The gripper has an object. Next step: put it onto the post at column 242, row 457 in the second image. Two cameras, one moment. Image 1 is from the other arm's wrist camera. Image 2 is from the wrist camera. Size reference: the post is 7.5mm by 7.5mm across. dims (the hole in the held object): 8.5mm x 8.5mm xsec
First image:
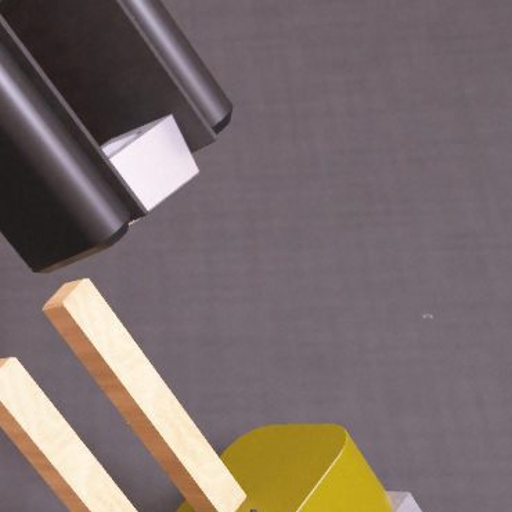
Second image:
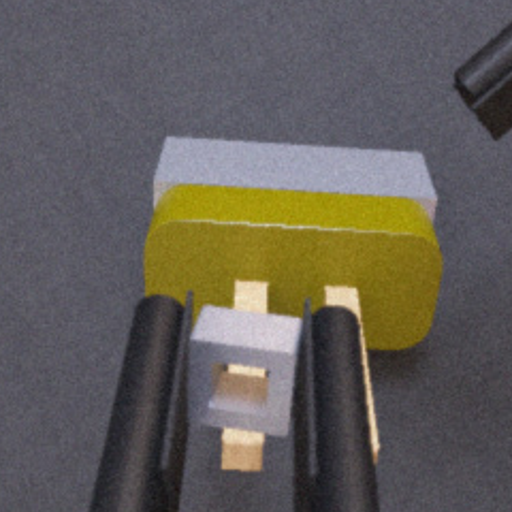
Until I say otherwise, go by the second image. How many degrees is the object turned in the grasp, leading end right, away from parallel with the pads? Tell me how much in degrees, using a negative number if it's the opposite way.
+8

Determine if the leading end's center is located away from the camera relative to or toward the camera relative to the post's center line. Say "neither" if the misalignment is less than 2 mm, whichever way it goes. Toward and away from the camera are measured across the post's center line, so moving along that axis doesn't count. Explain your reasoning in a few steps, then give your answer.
The second image: leading end at x=250, y=352, post at x=242, y=457
The first image: leading end at x=135, y=207, post at x=63, y=292
Let g be the gap along the axis, d the offset away from the second image's camera, and s the offset to the right in the second image
s ≈ 0.4 mm
In the second image it looks -16.1 mm out along the axis: 0.68 g + 0.73 d = -16.1
In the first image it looks 3.5 mm out along the axis: 0.96 g + 0.23 d - 0.14 s = 3.5
Solving: g = 11.6 mm, d = -32.8 mm
Answer: Toward

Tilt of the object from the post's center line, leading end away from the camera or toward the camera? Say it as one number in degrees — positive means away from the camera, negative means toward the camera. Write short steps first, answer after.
If it were straight, the object would be seen about 36° from end-on
It's seen about 36° from end-on
Its back end leans 36 - 36 = 0°
Answer: 0

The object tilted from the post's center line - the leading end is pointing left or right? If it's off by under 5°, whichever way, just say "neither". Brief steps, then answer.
Leading end at x=250, y=352
10 mm back along its center line: x=238, y=391
If it were straight, that would be at x=248, y=392
The difference has a component of 9.5 px left
At about 6.81 px/mm, that's 9.5 / 6.81 = 1.4 mm
Its back end leans asin(1.4 / 10) = 8° that way, so its leading end points right
Answer: Right

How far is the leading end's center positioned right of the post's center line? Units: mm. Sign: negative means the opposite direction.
+0.4

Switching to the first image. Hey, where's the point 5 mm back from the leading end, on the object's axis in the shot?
x=120, y=178

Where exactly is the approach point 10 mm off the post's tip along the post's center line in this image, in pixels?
x=31, y=249

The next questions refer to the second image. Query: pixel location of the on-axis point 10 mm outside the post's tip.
x=240, y=495

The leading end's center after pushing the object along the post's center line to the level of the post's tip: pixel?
x=252, y=312

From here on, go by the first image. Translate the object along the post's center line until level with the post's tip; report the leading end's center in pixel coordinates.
x=176, y=267
